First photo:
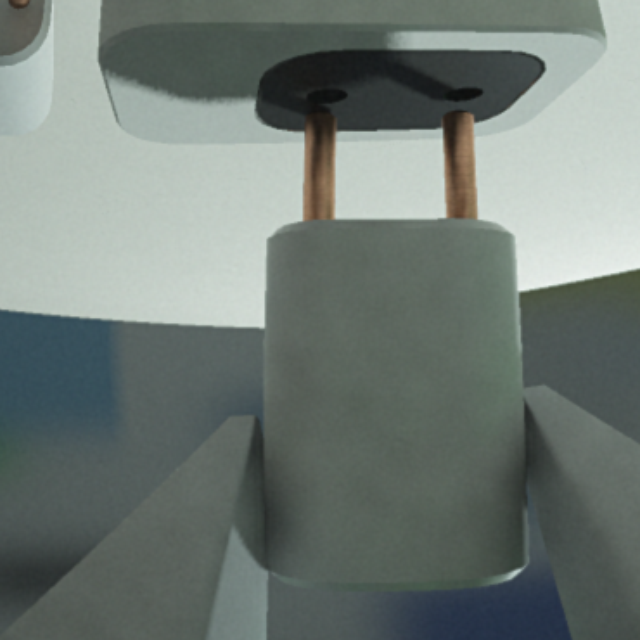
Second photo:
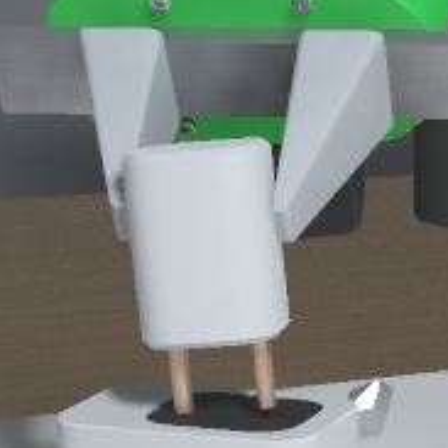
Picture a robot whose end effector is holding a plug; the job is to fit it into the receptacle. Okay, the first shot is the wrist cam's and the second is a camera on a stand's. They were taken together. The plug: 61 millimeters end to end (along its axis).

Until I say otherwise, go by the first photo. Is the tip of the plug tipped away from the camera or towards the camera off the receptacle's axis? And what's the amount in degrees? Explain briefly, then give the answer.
If it were straight, the plug would be seen about 71° from end-on
It's seen about 70° from end-on
Its tail end leans 71 - 70 = 1° towards the camera, so its tip points away from the camera
Answer: Away, 1°
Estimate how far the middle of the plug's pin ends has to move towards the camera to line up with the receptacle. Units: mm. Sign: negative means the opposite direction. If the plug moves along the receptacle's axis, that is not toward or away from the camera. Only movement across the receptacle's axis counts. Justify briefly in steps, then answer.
The first photo: tip at [389, 114], receptacle at [396, 95]
The second photo: tip at [226, 411], receptacle at [234, 411]
Let g be the gap along the axis, d the offset away from the first photo's camera, and s the offset to the right in the first photo
s ≈ -1.3 mm
In the first photo it looks 2.5 mm out along the axis: 0.94 g + 0.34 d = 2.5
In the second photo it looks 0.1 mm out along the axis: 0.96 g - 0.26 d - 0.04 s = 0.1
Solving: g = 1.2 mm, d = 4.1 mm
Answer: 4.1
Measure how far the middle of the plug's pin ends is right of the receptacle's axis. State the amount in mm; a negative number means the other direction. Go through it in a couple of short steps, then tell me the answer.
Tip at [389, 114], receptacle at [396, 95]
Gap along the axis ≈ 1.2 mm
Pushed straight in, it lands at [388, 106]
Its miss has a component of 9.5 px left
Scale that way ≈ 7.32 px/mm
Offset = 9.5 / 7.32 = 1.3 mm
Answer: -1.3
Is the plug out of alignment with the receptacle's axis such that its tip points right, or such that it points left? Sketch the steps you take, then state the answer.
Tip at [389, 114]
50 mm back along its center line: [395, 486]
If it were straight, that would be at [431, 482]
The difference has a component of 35.9 px left
At about 7.97 px/mm, that's 35.9 / 7.97 = 4.5 mm
Its tail end leans asin(4.5 / 50) = 5° that way, so its tip points right
Answer: Right
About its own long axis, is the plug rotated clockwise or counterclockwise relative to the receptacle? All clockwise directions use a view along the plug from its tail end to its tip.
Counterclockwise
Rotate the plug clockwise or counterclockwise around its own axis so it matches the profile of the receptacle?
Clockwise
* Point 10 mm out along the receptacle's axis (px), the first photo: [404, 167]
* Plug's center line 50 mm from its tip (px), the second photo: [201, 194]
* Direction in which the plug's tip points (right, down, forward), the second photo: [0.08, 0.98, 0.17]
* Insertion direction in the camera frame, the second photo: [-0.01, 0.98, 0.20]
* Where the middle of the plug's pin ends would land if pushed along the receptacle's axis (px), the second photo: [226, 416]
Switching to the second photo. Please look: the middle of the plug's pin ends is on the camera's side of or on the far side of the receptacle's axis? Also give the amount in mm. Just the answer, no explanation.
Camera's side, 3.9 mm
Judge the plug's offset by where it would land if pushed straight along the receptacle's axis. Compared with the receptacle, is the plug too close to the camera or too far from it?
Too close
